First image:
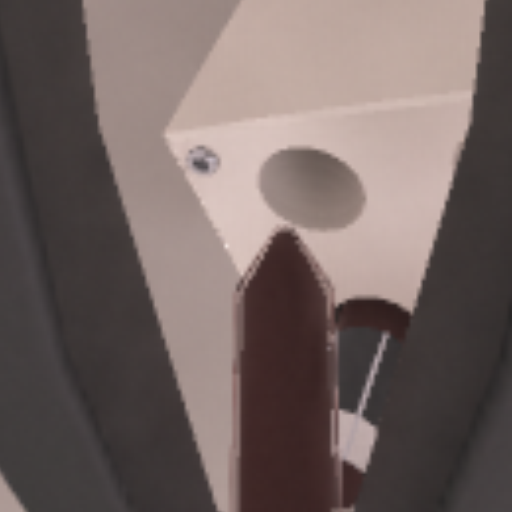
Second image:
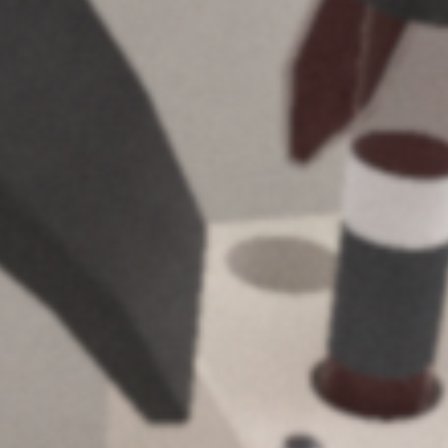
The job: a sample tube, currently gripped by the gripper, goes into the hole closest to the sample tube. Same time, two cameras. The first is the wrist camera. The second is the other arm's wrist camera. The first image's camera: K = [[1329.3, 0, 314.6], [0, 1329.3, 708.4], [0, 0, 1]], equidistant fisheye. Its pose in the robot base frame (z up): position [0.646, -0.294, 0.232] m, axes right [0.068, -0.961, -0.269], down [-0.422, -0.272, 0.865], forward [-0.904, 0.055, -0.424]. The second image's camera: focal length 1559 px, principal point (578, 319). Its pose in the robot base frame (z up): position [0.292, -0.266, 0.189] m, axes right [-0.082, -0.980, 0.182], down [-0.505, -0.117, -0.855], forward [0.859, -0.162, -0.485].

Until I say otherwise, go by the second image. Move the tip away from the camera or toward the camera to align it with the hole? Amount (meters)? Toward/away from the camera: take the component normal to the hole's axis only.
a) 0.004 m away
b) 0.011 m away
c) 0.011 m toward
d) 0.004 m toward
d

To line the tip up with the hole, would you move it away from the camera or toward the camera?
toward

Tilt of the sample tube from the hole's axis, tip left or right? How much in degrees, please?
17° left

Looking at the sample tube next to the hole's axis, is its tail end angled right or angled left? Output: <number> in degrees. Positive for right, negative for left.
+17
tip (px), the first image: (284, 233)
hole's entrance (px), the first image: (311, 190)
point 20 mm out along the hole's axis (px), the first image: (275, 273)
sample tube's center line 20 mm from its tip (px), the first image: (284, 332)
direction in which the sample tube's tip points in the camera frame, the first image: [-0.02, -0.91, 0.42]
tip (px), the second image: (295, 162)
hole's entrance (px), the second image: (286, 263)
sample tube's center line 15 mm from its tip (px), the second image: (336, 75)
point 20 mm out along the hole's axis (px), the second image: (299, 141)
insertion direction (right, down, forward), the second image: [-0.18, 0.86, 0.49]
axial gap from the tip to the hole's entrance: 0.015 m
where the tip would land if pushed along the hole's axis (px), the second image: (286, 251)
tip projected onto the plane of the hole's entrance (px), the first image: (311, 172)
